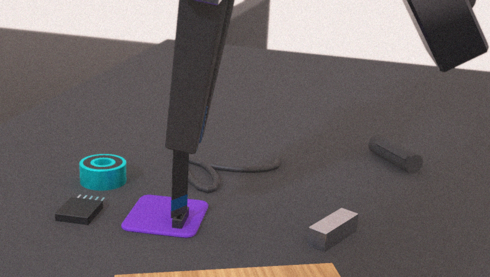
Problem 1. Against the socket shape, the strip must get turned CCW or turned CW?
CCW
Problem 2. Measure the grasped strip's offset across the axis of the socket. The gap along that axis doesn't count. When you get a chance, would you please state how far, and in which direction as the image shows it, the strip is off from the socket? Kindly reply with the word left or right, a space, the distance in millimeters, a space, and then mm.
left 1 mm
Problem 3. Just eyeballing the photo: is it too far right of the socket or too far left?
It's too far left.
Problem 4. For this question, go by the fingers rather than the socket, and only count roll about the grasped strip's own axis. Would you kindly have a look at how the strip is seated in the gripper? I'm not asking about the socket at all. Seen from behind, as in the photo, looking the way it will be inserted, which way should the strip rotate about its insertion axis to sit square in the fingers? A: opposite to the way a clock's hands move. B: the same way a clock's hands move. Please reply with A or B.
A
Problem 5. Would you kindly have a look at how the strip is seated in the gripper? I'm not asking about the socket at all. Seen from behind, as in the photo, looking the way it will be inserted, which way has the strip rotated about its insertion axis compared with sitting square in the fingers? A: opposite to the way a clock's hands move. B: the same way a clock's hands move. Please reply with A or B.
B
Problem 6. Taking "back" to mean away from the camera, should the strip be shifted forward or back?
back
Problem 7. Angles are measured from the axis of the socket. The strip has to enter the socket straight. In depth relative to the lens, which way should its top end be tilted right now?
Toward the lens
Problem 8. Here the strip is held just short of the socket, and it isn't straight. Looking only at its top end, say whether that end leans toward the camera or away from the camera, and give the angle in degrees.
Away from the camera, 3°
